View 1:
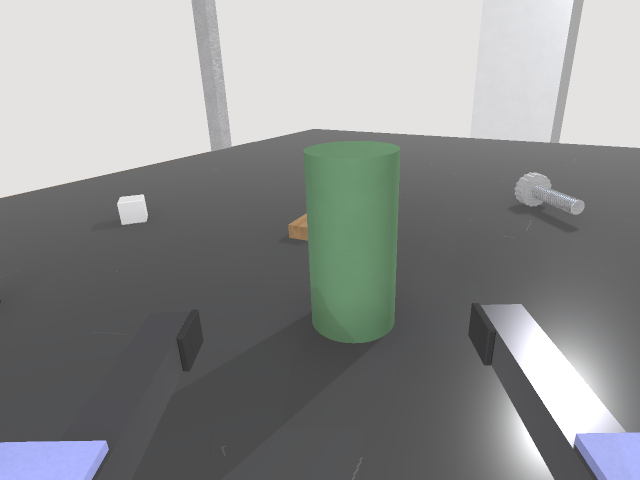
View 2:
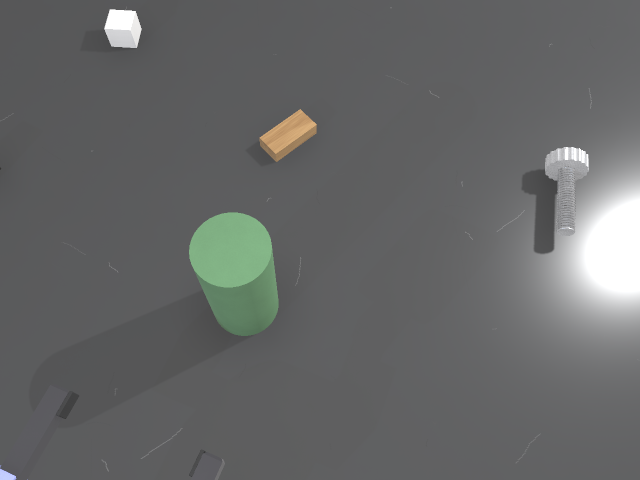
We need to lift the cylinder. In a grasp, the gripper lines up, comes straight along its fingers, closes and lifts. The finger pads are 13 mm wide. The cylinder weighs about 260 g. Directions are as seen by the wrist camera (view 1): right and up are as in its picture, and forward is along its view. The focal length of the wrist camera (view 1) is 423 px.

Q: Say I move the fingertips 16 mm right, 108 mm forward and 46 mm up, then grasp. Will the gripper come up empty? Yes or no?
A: No
